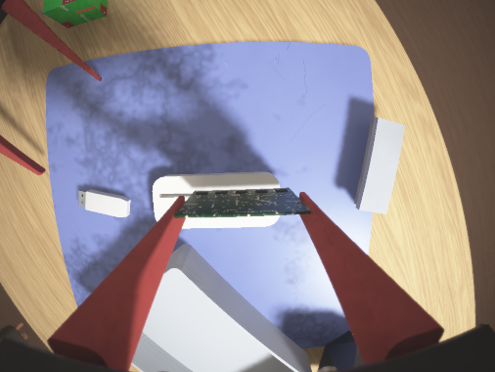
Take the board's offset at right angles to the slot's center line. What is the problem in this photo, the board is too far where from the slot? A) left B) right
B

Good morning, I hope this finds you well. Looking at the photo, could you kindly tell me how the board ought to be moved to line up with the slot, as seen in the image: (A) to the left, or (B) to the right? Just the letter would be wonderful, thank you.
A

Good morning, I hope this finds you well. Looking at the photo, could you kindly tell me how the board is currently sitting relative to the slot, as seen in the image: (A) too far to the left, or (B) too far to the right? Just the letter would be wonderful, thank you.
B

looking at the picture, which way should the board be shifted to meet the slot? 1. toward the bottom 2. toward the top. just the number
1

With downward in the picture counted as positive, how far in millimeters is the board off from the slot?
-4.4 mm

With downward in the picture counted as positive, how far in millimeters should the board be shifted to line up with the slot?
+4.4 mm
